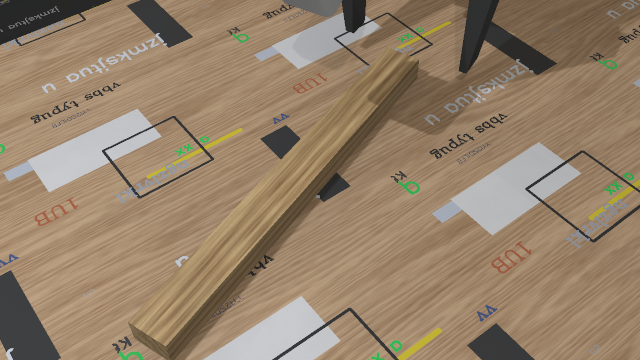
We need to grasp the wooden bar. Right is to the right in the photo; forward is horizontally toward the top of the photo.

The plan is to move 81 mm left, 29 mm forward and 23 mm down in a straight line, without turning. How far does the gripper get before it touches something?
About 30 mm
